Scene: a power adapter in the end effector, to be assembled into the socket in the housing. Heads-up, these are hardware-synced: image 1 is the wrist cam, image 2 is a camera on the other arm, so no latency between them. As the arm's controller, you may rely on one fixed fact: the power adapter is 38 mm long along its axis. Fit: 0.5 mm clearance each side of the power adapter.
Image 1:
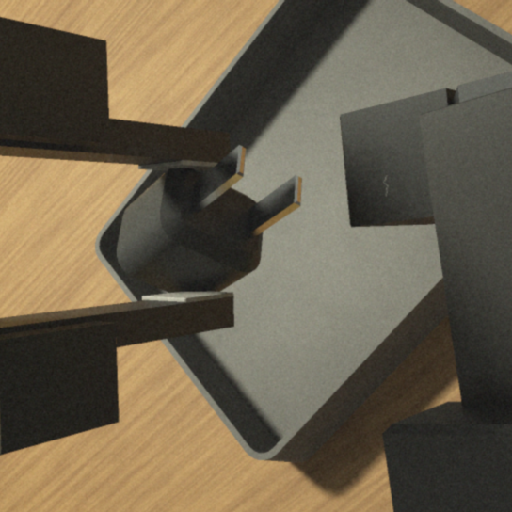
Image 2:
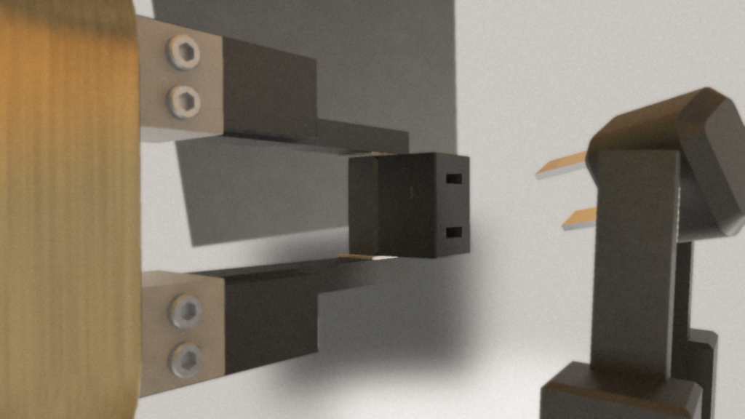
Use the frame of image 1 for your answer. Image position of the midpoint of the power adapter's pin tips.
(271, 174)
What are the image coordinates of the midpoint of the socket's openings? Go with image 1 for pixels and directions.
(385, 173)
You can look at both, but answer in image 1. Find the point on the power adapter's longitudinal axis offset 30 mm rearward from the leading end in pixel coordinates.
(181, 243)
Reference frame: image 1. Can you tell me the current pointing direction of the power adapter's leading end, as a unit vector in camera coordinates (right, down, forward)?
[0.53, -0.37, -0.76]
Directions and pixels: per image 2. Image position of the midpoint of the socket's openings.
(454, 205)
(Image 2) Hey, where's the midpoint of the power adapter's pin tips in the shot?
(555, 196)
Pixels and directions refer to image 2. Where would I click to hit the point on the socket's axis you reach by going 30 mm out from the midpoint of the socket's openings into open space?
(581, 204)
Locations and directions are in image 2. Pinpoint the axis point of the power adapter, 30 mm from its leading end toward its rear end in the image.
(691, 166)
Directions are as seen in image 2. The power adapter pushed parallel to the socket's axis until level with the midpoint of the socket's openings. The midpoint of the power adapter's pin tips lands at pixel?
(461, 197)
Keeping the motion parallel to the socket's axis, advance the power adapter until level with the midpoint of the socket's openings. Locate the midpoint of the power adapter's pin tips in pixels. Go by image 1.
(389, 151)
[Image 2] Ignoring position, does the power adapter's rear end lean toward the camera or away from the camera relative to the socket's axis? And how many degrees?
toward, 18.6°
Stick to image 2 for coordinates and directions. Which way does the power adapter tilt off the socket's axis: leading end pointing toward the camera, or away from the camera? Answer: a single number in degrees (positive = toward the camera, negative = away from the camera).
-18.6
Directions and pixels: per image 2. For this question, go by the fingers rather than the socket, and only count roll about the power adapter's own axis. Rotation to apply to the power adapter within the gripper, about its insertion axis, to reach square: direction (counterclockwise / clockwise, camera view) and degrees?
clockwise, 26.1°
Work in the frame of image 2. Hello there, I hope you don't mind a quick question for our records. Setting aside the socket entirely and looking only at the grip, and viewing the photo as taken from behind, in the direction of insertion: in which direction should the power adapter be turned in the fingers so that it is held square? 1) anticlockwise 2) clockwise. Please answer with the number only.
2
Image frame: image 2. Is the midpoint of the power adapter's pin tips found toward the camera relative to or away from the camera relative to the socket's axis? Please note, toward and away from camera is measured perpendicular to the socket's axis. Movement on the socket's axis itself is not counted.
away
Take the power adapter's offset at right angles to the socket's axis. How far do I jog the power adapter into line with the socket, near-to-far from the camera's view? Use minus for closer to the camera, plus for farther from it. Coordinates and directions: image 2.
-3.6 mm
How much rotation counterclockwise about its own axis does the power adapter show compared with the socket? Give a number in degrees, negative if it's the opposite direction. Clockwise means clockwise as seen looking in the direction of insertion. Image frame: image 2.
28.6
